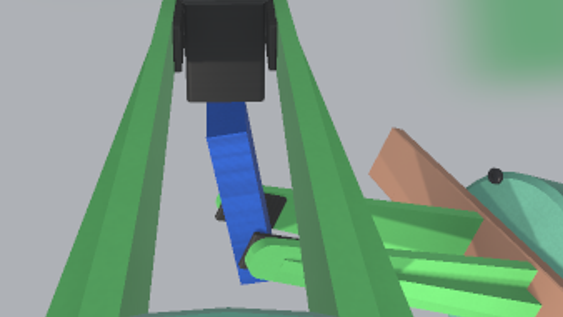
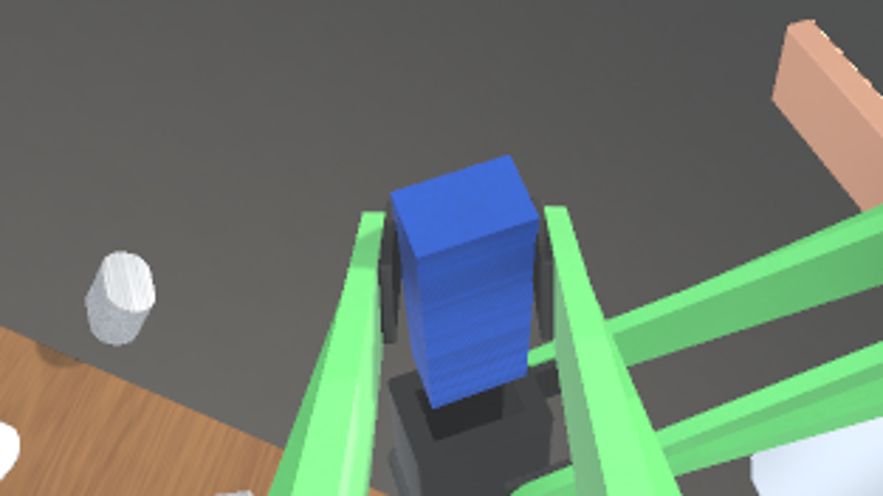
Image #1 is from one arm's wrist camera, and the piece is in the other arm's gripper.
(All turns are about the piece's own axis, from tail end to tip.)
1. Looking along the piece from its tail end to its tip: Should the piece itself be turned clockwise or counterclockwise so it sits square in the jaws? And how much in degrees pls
19 deg clockwise

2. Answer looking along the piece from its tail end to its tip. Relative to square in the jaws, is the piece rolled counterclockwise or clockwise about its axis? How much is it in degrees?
19 deg counterclockwise

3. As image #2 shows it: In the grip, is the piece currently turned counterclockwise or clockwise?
counterclockwise

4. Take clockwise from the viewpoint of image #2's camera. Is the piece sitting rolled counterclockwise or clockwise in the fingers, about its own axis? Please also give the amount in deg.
19 deg counterclockwise
